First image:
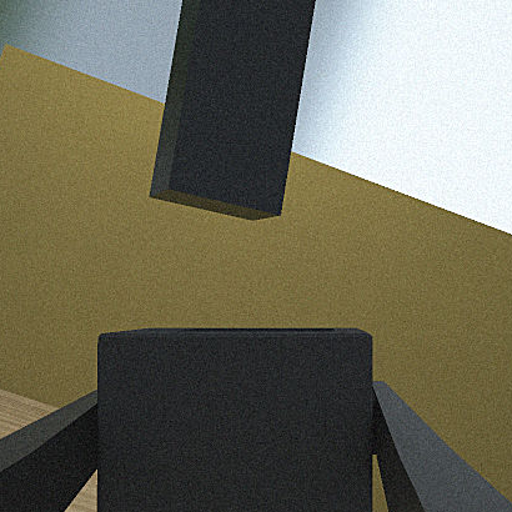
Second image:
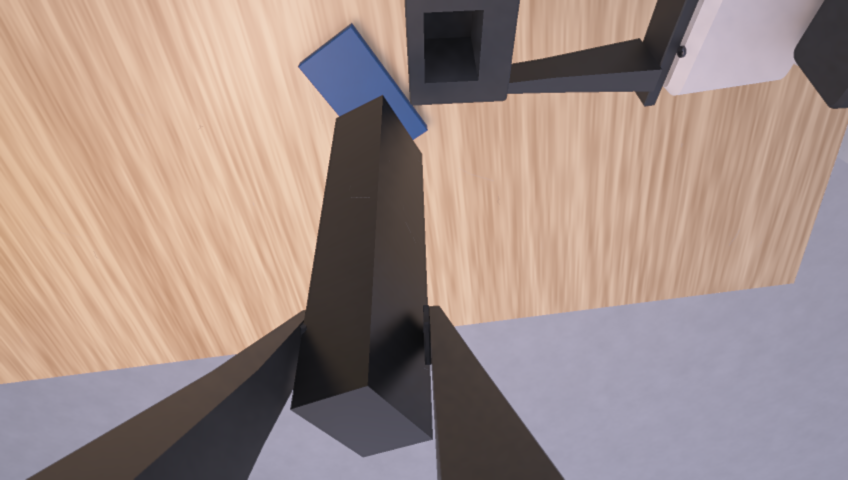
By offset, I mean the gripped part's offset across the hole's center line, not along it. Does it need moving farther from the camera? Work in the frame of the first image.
No.

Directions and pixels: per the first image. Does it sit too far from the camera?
Yes.

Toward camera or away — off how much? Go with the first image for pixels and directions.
29.4 mm away from the camera.

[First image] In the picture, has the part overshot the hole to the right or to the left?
It has overshot to the left.

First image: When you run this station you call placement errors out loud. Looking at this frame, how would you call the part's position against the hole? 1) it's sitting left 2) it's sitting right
1

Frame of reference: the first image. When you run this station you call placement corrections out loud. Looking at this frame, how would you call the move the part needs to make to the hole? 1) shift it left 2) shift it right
2

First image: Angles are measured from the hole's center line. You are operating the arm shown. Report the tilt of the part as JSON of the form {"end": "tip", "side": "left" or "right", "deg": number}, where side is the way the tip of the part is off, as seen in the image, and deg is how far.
{"end": "tip", "side": "left", "deg": 9}
